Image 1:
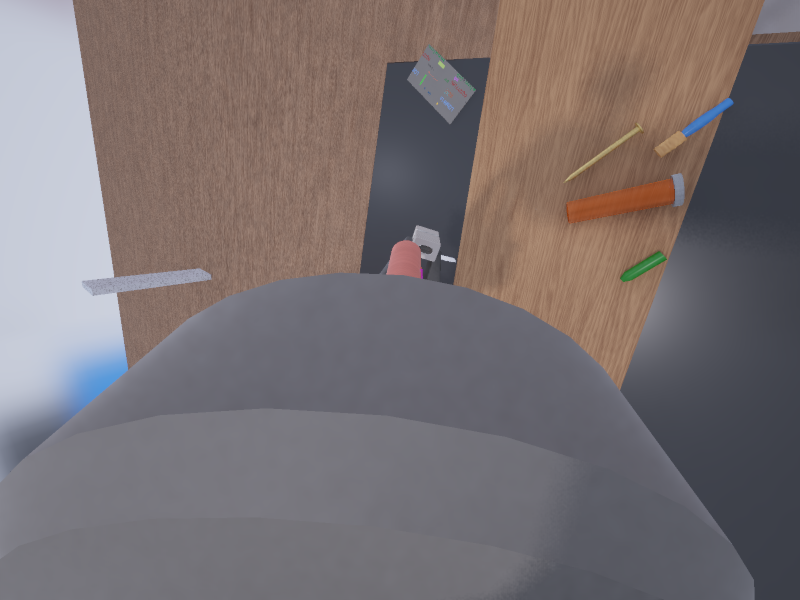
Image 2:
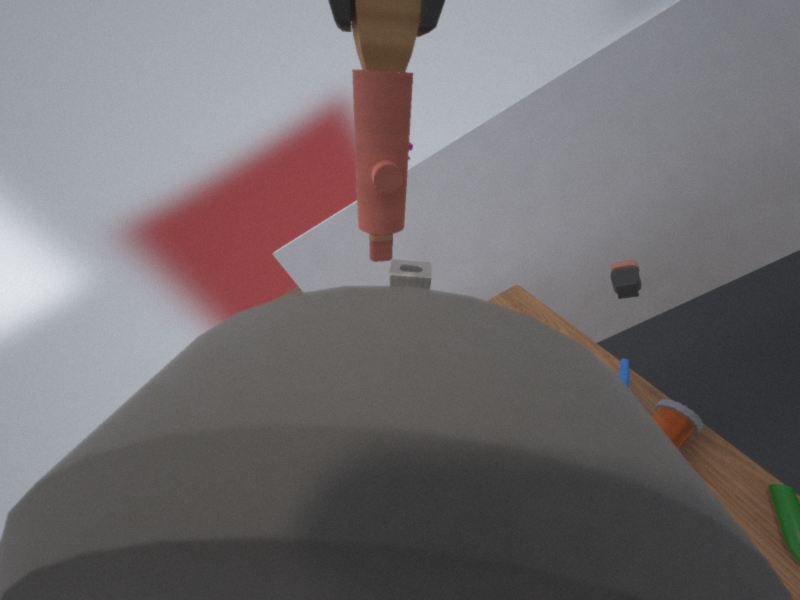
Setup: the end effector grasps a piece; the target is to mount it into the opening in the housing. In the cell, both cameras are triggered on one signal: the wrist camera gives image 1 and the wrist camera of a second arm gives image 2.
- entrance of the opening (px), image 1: (425, 249)
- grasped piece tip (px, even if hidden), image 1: (407, 244)
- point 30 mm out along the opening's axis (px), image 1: (426, 273)
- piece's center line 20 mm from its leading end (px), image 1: (405, 259)
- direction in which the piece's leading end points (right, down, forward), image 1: [0.06, -0.50, 0.86]
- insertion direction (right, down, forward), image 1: [0.06, -0.51, 0.86]
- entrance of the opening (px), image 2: (410, 268)
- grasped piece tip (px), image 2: (380, 258)
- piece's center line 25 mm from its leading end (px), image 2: (381, 183)
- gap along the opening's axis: 3 mm
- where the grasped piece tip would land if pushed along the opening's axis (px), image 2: (380, 265)
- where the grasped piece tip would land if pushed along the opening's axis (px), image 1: (407, 243)
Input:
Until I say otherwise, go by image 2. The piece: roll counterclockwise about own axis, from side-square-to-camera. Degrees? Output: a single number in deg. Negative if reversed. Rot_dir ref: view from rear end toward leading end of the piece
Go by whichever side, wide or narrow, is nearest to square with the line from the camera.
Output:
9
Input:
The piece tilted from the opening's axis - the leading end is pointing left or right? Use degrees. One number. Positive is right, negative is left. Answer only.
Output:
0
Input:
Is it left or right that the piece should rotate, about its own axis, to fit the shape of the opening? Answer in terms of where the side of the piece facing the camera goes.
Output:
left
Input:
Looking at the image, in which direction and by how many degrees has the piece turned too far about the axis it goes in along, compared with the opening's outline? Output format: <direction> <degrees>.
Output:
counterclockwise 16
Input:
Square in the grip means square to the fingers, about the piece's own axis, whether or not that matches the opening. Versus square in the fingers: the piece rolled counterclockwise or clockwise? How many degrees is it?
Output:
counterclockwise, 5 degrees
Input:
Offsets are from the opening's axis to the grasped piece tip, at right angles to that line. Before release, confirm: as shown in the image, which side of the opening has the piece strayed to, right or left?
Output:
Left
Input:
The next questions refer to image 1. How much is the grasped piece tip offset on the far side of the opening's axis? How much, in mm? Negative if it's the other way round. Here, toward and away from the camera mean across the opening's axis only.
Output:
-4
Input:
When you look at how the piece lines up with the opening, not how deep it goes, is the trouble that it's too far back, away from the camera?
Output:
No
